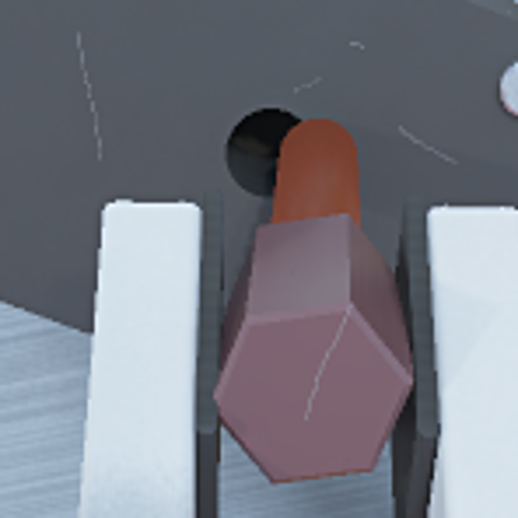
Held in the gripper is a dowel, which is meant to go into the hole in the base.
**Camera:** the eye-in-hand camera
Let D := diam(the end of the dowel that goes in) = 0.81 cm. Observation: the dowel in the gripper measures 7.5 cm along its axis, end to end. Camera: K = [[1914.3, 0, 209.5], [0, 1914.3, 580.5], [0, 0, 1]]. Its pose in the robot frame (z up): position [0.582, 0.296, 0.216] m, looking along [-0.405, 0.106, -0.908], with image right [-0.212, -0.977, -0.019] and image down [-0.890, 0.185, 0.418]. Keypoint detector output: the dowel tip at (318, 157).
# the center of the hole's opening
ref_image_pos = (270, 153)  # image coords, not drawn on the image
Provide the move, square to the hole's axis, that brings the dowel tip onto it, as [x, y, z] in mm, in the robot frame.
[1.4, 4.8, 0.0]
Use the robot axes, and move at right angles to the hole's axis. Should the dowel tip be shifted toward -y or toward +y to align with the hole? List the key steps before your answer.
Move to the right ≈ -4.9 mm, along [-0.21, -0.98, 0.00]
Move toward the bottom of the picture ≈ -0.3 mm, along [-0.98, 0.21, 0.00]
y: -4.9 × -0.98 + -0.3 × 0.21 = 4.7 mm
Answer: +y
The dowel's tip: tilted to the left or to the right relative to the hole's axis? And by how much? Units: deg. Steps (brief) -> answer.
Tip at (318, 157)
50 mm back along its center line: (313, 294)
If it were straight, that would be at (338, 294)
The difference has a component of 25.0 px to the left
At about 12.64 px/mm, that's 25.0 / 12.64 = 2.0 mm
Its tail end leans asin(2.0 / 50) = 2° that way, so its tip points to the right
Answer: right, 2 degrees
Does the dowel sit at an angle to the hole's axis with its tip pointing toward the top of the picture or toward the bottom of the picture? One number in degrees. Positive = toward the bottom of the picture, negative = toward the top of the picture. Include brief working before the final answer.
Tip at (318, 157)
50 mm back along its center line: (313, 294)
If it were straight, that would be at (338, 294)
The difference has a component of 0.0 px toward the top of the picture
At about 12.27 px/mm, that's 0.0 / 12.27 = 0.0 mm
Its tail end leans asin(0.0 / 50) = 0° that way
Answer: 0
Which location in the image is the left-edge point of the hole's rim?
(225, 153)
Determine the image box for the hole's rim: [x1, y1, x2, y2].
[225, 108, 315, 197]
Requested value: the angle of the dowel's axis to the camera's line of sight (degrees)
12 degrees
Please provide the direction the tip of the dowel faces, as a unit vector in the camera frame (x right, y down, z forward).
[0.06, -0.42, 0.91]
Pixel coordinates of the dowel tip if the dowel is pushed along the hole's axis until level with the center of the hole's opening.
(318, 156)
